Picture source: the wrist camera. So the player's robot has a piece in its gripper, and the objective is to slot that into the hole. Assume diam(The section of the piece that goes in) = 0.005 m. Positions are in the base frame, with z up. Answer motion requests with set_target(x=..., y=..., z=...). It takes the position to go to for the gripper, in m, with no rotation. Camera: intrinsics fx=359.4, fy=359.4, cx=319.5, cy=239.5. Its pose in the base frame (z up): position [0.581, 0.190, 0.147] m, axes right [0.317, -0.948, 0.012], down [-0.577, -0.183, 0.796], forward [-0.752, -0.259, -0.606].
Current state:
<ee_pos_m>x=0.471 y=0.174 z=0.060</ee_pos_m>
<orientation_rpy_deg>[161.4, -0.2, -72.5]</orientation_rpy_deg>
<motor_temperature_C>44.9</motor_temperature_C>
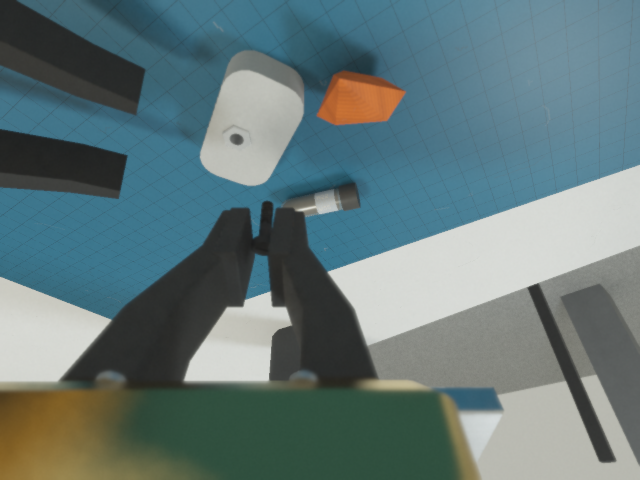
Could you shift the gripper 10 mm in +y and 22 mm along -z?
set_target(x=0.471, y=0.184, z=0.038)

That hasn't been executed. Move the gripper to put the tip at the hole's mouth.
set_target(x=0.478, y=0.191, z=0.033)
